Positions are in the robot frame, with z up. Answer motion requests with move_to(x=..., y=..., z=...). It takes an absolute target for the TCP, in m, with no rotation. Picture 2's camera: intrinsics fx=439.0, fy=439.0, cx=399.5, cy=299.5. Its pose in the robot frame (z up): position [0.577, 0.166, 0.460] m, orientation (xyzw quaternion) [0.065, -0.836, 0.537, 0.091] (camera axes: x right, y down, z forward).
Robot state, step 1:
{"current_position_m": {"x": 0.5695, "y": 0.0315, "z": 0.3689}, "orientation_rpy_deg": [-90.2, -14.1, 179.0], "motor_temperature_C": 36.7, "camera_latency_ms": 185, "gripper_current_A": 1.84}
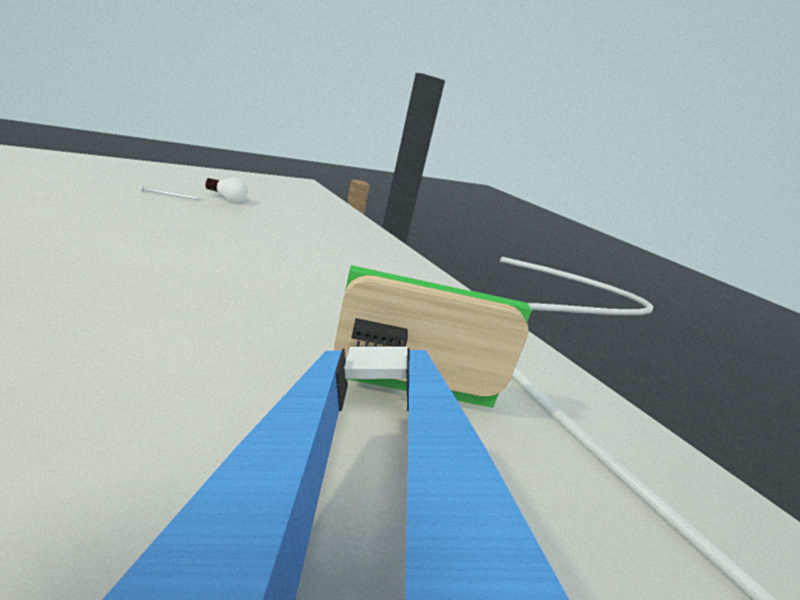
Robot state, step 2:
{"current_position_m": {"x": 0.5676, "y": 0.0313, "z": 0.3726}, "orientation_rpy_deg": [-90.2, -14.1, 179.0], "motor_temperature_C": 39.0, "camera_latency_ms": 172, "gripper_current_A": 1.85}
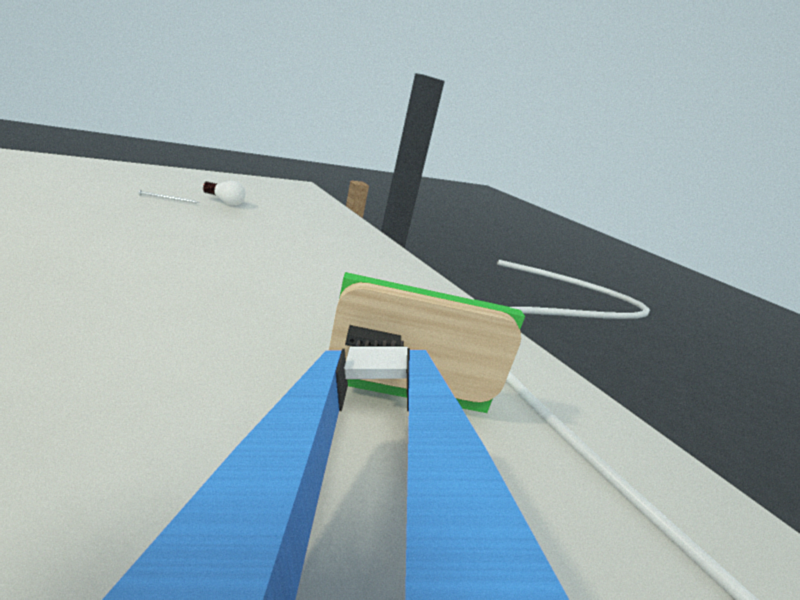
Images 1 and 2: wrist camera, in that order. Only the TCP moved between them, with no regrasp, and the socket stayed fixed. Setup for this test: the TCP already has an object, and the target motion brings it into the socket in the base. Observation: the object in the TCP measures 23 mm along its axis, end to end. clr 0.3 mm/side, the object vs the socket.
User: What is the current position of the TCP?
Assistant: {"x": 0.5676, "y": 0.0313, "z": 0.3726}
